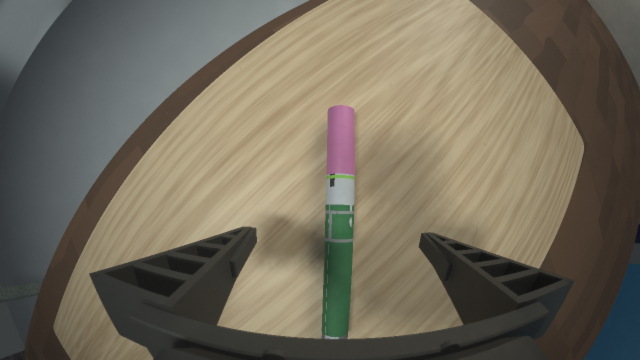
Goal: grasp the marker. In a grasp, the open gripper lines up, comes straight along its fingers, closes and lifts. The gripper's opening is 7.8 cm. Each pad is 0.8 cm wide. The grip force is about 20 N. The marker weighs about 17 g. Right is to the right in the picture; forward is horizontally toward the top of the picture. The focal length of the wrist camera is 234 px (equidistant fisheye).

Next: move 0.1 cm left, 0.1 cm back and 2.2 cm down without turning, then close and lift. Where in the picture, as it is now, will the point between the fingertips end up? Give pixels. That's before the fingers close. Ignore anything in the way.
(335, 236)

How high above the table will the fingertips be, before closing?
1.0 cm

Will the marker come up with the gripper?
Yes.

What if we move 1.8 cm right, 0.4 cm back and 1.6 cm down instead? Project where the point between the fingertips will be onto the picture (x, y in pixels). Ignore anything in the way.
(372, 243)

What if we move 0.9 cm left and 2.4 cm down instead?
(320, 234)

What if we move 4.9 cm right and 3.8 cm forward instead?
(433, 160)

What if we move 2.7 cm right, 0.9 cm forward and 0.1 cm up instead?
(398, 219)
